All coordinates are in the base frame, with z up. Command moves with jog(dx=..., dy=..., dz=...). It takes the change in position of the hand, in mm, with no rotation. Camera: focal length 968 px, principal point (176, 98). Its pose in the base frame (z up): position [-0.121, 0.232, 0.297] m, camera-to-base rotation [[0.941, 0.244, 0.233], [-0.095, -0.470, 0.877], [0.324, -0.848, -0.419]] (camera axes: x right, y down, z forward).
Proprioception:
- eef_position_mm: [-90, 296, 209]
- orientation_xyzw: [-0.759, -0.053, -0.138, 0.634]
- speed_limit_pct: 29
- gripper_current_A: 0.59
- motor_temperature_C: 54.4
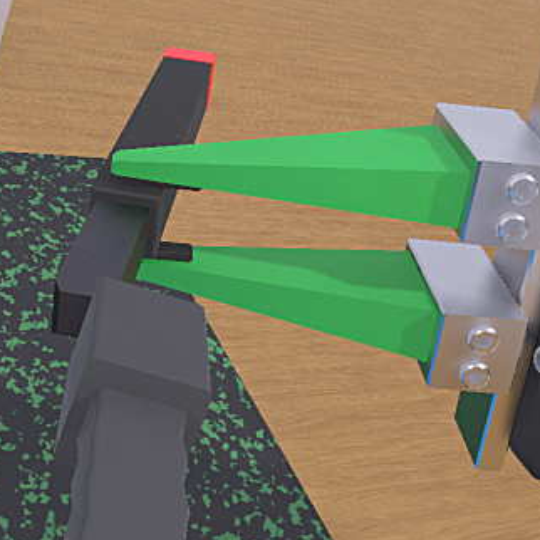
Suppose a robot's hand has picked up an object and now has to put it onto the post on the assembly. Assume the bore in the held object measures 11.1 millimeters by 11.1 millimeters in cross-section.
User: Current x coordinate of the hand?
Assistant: -90
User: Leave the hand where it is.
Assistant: jog(dx=0, dy=0, dz=0)
